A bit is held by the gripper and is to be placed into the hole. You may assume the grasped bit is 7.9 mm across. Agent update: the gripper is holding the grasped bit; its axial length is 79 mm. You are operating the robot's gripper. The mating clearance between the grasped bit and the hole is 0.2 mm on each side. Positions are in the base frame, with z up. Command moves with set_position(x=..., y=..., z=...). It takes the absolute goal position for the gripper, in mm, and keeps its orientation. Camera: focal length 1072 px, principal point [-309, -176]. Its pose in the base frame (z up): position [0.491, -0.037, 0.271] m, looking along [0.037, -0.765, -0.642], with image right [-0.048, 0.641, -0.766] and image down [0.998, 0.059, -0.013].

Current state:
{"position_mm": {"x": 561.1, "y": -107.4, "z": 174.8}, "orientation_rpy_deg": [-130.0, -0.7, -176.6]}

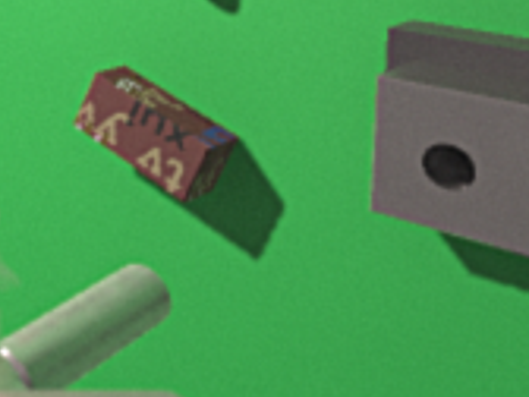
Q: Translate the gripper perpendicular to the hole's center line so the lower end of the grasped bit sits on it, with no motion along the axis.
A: set_position(x=556.3, y=-94.8, z=174.8)
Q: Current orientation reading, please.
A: [-130.0, -0.7, -176.6]
